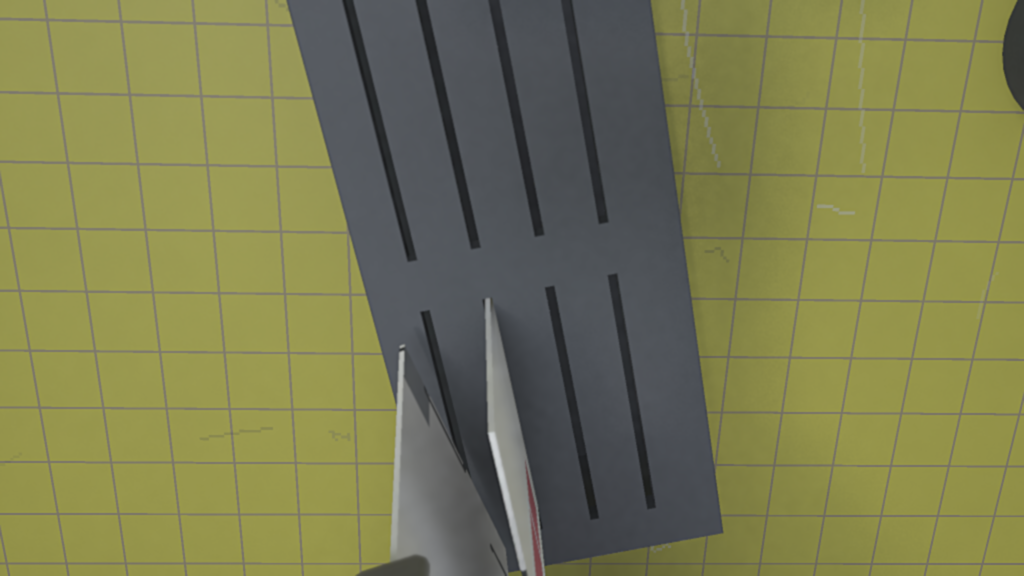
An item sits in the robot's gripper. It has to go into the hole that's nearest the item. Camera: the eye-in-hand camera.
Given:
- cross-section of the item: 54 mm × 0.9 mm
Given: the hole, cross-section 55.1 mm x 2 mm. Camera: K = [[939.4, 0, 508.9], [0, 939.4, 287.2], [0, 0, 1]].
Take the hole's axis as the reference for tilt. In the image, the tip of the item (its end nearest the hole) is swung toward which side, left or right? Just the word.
left
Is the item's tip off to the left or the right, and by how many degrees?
The left, 3°
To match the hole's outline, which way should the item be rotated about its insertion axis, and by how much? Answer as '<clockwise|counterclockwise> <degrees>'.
clockwise 9
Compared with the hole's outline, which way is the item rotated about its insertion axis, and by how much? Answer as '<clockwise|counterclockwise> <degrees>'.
counterclockwise 9
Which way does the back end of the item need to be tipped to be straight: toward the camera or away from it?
The back end needs to be tipped toward the camera.
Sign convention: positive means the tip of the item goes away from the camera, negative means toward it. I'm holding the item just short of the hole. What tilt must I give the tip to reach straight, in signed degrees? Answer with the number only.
6
